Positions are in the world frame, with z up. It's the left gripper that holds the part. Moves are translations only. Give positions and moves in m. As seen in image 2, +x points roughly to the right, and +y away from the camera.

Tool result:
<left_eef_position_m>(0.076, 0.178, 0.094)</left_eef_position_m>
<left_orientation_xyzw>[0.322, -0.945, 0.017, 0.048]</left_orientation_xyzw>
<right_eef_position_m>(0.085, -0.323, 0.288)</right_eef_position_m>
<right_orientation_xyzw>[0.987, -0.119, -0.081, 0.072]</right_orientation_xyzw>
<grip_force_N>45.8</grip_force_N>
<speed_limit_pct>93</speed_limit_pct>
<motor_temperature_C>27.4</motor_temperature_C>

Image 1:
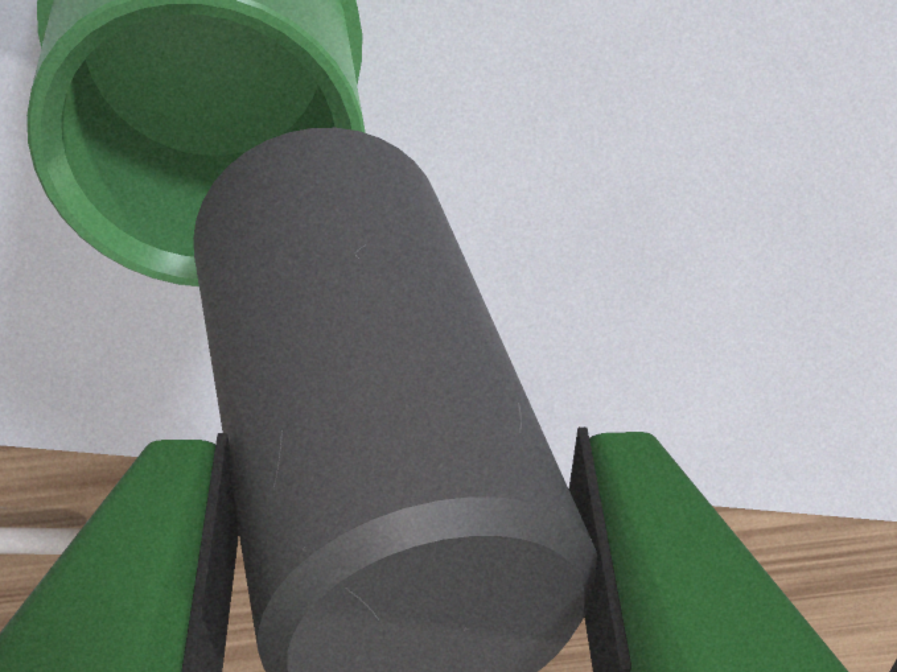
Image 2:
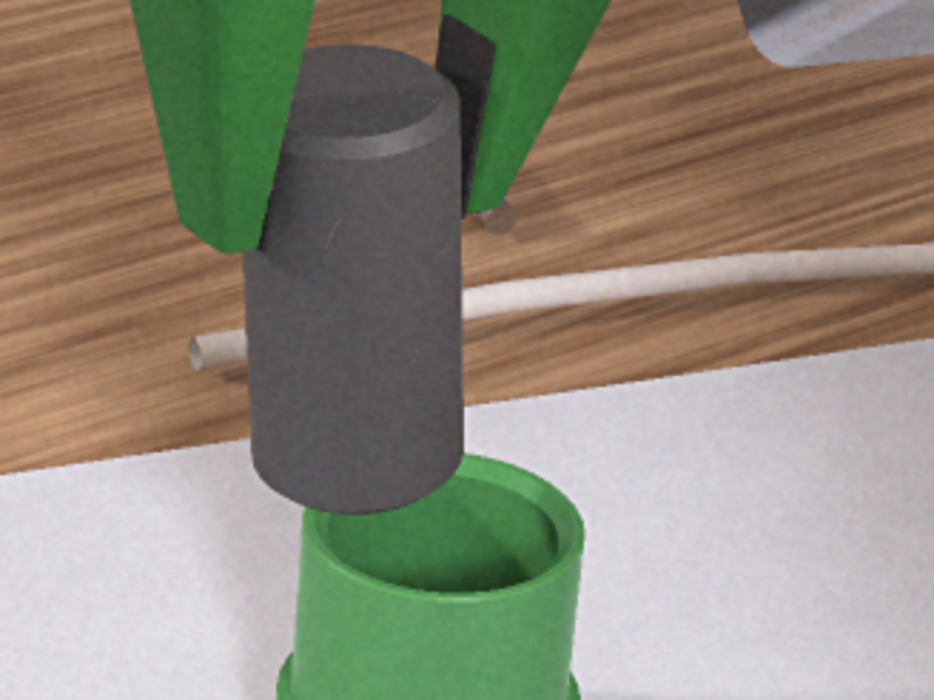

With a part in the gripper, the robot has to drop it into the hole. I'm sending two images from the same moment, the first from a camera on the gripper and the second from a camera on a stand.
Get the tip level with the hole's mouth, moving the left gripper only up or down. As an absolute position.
(0.076, 0.178, 0.082)
